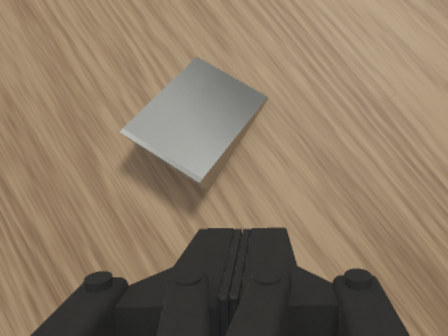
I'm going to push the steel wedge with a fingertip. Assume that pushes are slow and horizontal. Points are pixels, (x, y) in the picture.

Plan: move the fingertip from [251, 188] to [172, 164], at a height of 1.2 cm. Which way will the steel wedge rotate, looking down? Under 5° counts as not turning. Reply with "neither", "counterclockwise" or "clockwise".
clockwise
